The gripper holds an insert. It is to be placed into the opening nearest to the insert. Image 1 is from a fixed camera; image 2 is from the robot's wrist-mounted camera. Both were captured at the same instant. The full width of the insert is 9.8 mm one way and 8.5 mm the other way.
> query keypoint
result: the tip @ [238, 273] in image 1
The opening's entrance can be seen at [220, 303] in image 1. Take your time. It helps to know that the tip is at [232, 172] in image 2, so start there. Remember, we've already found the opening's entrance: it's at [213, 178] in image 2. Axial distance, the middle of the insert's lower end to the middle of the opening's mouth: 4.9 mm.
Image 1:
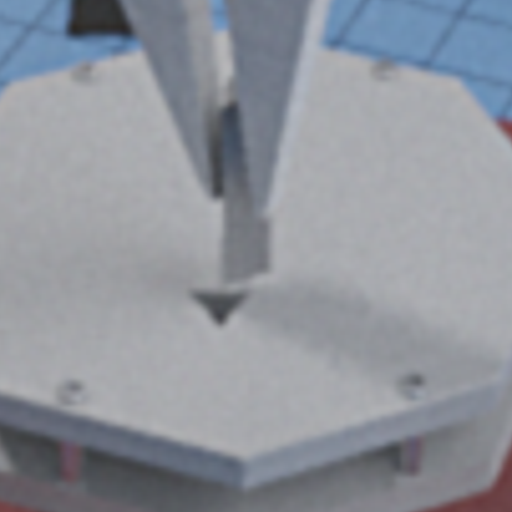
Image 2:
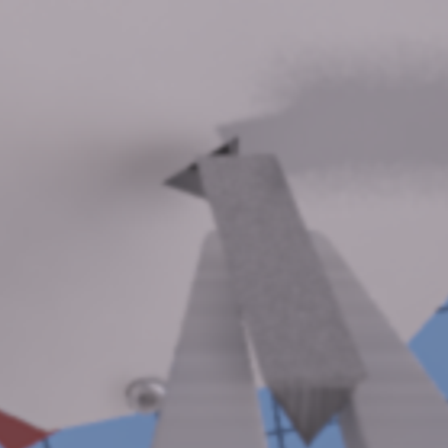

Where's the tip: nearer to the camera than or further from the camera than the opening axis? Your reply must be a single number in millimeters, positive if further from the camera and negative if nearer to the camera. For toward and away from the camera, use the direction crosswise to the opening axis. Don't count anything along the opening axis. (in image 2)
-3.3
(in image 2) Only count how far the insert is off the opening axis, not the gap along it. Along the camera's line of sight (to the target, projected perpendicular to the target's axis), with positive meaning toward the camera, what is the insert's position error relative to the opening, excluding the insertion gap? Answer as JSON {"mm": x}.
{"mm": 3.3}
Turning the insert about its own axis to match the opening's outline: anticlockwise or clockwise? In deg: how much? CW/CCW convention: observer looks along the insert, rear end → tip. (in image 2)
anticlockwise, 35 degrees
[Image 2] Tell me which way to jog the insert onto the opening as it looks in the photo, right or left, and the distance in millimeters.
Left, 2.5 millimeters
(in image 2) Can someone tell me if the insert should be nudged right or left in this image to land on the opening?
It should be nudged left.
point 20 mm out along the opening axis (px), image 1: [220, 215]
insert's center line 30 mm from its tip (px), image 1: [241, 139]
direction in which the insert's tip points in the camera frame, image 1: [-0.05, 0.87, 0.49]
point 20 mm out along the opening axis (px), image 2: [242, 273]
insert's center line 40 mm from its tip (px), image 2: [312, 401]
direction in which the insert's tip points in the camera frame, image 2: [-0.04, -0.38, 0.93]
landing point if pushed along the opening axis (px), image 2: [225, 151]
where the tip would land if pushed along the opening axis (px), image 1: [238, 294]
